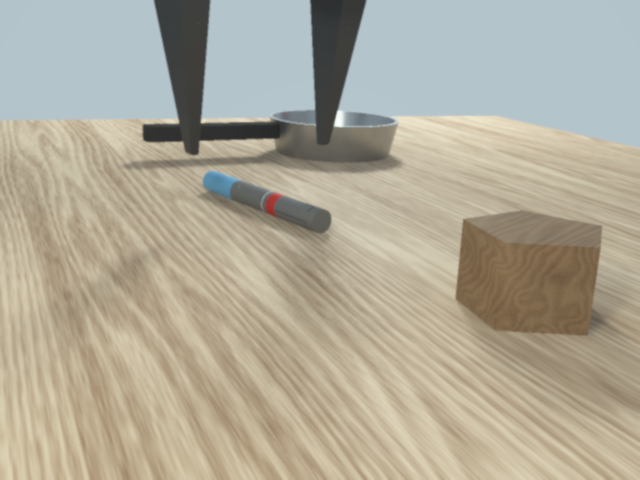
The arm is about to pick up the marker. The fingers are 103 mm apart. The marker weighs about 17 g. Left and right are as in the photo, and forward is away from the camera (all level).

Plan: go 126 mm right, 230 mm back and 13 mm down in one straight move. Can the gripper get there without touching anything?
No.
